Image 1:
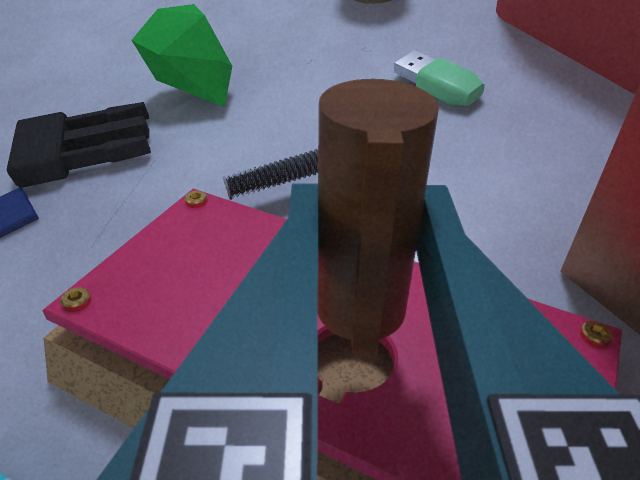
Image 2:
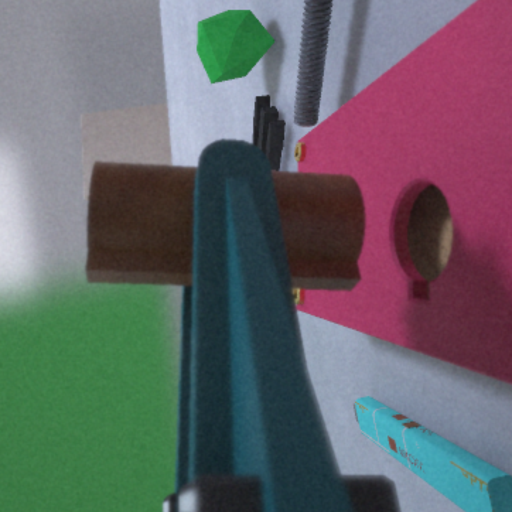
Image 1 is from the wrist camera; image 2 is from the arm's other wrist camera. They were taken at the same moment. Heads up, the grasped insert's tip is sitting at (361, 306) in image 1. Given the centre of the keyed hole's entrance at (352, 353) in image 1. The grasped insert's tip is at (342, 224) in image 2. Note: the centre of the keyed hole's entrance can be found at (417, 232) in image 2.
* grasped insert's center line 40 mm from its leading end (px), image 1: (376, 127)
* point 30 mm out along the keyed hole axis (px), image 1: (360, 248)
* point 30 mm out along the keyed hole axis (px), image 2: (256, 225)
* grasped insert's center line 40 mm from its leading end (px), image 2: (117, 214)
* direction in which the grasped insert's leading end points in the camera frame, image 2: [1.00, 0.05, 0.08]
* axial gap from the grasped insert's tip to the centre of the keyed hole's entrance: 14.5 mm
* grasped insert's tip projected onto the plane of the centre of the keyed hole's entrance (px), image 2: (419, 227)
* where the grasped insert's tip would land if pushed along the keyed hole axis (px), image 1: (357, 352)
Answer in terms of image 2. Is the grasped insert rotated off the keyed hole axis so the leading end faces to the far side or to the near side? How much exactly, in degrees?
0°
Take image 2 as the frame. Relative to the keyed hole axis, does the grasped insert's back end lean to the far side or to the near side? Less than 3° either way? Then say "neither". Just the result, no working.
neither
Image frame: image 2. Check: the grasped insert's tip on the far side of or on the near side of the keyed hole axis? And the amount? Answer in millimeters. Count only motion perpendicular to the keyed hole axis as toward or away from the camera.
near side, 0.8 mm
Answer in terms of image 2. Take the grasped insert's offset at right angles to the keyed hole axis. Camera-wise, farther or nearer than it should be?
Nearer
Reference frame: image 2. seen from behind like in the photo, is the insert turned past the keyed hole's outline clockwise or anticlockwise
anticlockwise
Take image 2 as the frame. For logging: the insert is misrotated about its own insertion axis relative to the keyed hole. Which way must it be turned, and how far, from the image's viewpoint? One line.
clockwise 27 degrees
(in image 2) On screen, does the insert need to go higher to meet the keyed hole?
No
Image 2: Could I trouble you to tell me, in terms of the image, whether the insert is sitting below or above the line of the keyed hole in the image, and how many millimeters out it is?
Above, 0.8 mm
